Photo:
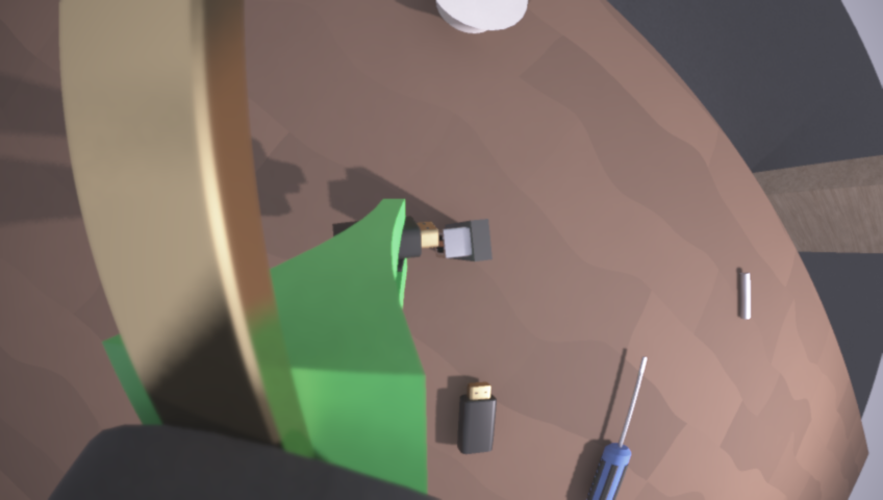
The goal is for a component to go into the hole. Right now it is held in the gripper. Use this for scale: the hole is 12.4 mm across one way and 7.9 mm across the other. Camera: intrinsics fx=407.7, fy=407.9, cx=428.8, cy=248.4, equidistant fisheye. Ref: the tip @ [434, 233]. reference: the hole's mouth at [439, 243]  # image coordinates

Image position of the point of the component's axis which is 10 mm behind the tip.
[409, 236]

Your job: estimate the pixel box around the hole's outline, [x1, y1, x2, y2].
[435, 234, 443, 253]

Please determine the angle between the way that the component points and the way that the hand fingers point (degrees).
73°

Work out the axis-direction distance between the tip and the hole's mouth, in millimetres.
6 mm

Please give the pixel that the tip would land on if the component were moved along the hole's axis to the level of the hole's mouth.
[449, 232]

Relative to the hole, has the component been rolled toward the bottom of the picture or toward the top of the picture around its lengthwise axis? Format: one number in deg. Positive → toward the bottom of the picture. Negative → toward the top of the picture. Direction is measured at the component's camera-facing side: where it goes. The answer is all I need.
22

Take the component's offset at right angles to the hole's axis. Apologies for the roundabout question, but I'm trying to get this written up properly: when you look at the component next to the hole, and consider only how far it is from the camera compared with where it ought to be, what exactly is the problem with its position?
It's too close to the camera

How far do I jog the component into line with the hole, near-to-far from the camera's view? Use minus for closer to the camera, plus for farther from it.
+17 mm

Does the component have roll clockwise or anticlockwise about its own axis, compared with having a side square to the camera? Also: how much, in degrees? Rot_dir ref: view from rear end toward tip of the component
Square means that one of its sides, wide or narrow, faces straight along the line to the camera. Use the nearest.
clockwise, 22°
